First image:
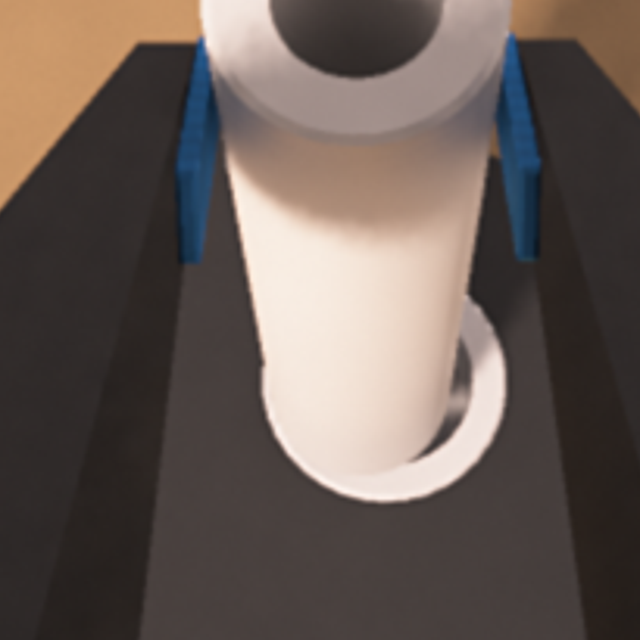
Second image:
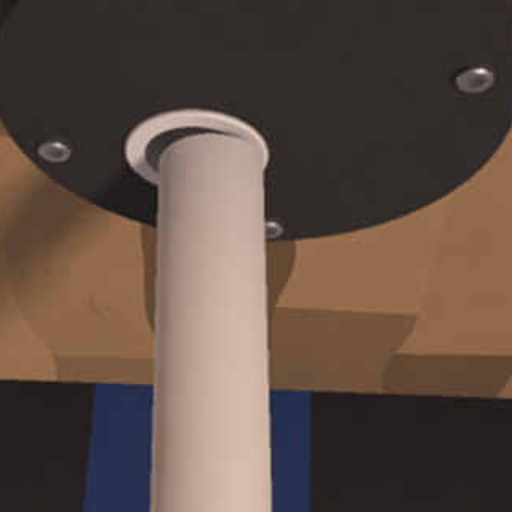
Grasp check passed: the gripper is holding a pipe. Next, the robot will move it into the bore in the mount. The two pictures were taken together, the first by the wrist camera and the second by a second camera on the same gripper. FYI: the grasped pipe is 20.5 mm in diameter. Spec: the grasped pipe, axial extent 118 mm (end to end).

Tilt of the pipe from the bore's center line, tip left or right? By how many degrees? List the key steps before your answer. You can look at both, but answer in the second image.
Tip at (211,163)
50 mm back along its center line: (211,399)
If it were straight, that would be at (197,399)
The difference has a component of 13.8 px right
At about 5.62 px/mm, that's 13.8 / 5.62 = 2.5 mm
Its rear end leans asin(2.5 / 50) = 3° that way, so its tip points left
Answer: Left, 3°
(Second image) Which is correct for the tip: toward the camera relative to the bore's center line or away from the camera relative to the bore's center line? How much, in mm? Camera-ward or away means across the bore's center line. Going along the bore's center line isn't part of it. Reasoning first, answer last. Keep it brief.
The second image: tip at (211,163), bore at (196,156)
The first image: tip at (360,388), bore at (385,378)
Let g be the gap along the axis, d the offset away from the second image's camera, and s the offset to the right in the second image
s ≈ 3.0 mm
In the second image it looks 1.2 mm out along the axis: 0.83 g + 0.56 d = 1.2
In the first image it looks -1.8 mm out along the axis: 0.23 g + 0.95 d - 0.21 s = -1.8
Solving: g = 2.7 mm, d = -1.9 mm
Answer: Toward, 1.9 mm
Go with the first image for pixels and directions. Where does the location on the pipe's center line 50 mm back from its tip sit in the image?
(359,273)
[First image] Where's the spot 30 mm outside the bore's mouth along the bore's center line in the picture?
(401,314)
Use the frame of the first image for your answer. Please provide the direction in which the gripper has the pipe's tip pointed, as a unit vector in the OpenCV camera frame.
[-0.01, 0.31, 0.95]
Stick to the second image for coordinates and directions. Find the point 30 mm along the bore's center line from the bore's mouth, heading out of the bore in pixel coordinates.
(187,289)
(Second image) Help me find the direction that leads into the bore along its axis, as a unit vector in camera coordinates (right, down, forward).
[0.05, -0.89, 0.45]
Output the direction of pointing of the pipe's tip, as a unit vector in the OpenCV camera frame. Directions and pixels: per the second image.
[0.00, -0.89, 0.46]
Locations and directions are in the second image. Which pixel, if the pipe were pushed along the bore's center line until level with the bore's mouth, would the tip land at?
(211,152)
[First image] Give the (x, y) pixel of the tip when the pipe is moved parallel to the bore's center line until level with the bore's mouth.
(359,393)
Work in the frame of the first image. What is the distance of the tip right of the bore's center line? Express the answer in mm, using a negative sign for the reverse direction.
-3.1
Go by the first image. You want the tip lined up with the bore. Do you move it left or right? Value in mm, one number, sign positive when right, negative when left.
3.1
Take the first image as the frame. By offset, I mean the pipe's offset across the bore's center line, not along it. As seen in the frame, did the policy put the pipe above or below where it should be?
Below
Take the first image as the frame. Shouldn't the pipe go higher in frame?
Yes
